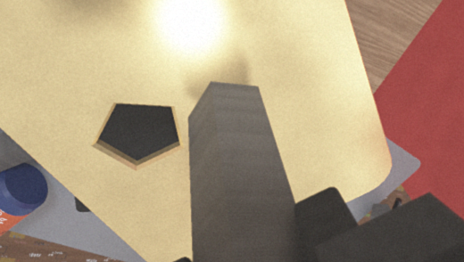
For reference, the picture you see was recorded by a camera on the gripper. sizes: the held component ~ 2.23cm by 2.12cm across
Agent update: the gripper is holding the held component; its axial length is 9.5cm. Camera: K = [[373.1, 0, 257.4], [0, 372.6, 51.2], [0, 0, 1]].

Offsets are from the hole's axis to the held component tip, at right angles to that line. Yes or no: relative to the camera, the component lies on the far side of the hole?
No
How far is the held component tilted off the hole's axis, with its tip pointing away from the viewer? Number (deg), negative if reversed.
-1
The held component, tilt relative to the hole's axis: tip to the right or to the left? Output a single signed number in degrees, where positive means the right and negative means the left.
3
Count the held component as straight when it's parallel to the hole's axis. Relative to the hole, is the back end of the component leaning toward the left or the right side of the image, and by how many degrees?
Toward the left side, 3 degrees
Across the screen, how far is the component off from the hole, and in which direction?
26.1 mm to the right
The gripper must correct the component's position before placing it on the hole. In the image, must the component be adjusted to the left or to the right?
To the left
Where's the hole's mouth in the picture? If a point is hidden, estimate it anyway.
[140, 135]
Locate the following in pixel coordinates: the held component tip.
[228, 110]
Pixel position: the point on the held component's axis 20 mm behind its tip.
[237, 160]
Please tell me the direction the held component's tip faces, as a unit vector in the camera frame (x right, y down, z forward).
[-0.18, -0.49, 0.85]
